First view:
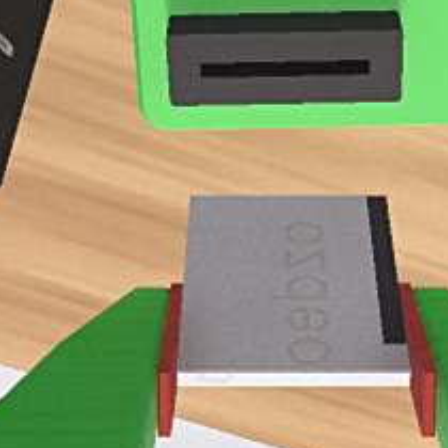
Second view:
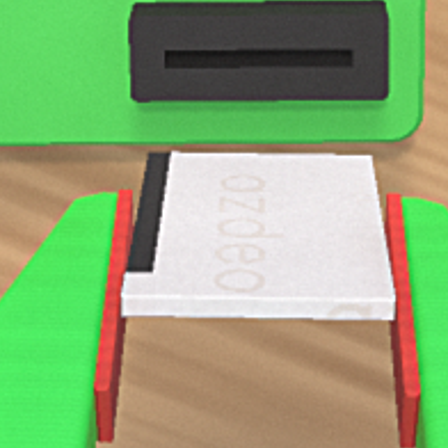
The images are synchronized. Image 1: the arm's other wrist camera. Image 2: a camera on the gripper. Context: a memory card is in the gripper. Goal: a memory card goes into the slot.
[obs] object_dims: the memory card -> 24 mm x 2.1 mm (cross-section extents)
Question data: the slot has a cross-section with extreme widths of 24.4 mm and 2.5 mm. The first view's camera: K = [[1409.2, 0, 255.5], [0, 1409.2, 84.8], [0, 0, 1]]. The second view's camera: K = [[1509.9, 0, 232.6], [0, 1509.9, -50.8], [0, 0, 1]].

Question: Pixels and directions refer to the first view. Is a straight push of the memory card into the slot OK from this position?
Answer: Yes. It's lined up and straight, so push it straight in.
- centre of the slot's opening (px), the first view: (285, 69)
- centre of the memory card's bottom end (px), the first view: (288, 201)
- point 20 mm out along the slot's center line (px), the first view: (287, 144)
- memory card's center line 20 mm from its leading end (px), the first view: (291, 305)
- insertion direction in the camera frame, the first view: [0.00, -0.50, 0.87]
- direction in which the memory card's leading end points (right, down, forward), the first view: [0.00, -0.50, 0.87]
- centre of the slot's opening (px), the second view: (259, 58)
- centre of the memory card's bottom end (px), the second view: (259, 162)
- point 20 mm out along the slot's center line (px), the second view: (258, 116)
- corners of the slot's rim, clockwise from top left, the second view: (164, 50), (353, 48), (353, 66), (165, 68)
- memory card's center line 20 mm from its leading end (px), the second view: (258, 246)
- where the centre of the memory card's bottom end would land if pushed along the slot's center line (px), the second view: (260, 58)
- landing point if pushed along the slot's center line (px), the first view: (283, 68)
